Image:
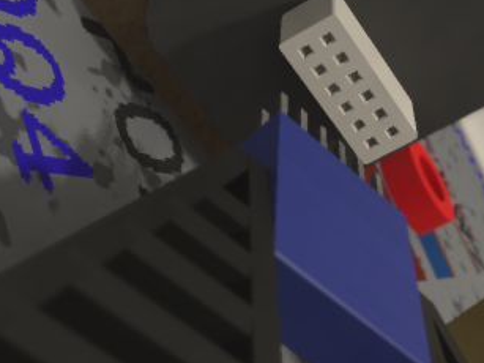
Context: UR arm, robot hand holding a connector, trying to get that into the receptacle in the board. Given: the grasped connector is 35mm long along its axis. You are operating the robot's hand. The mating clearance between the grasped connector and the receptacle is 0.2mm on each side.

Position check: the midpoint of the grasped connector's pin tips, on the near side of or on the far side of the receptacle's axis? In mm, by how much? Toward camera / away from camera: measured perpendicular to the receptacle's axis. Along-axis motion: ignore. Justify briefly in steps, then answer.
Tip at [320, 145], receptacle at [350, 92]
Gap along the axis ≈ 9.4 mm
Pushed straight in, it lands at [320, 109]
Its miss has a component of 15.4 px to the far side
Scale that way ≈ 6.15 px/mm
Offset = 15.4 / 6.15 = 2.5 mm
=> 2.5 mm to the far side

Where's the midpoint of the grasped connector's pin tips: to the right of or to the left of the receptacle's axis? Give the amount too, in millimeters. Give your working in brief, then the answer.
Tip at [320, 145], receptacle at [350, 92]
Gap along the axis ≈ 9.4 mm
Pushed straight in, it lands at [320, 109]
Its miss has a component of 30.2 px left
Scale that way ≈ 7.11 px/mm
Offset = 30.2 / 7.11 = 4.2 mm
=> 4.2 mm left

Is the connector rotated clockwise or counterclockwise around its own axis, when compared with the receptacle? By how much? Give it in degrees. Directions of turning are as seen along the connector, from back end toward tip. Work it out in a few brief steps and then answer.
Across its tip, its midline runs from [308, 155] to [332, 135]
Matched to the receptacle, that would run from [305, 153] to [334, 137]
So it's rolled about 13° counterclockwise
=> 13° counterclockwise

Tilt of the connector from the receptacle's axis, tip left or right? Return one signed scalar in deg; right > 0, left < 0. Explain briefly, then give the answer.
Tip at [320, 145]
30 mm back along its center line: [326, 303]
If it were straight, that would be at [319, 307]
The difference has a component of 6.6 px right
At about 9.79 px/mm, that's 6.6 / 9.79 = 0.7 mm
Its back end leans asin(0.7 / 30) = 1° that way, so its tip points left
=> -1

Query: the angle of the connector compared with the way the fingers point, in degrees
2
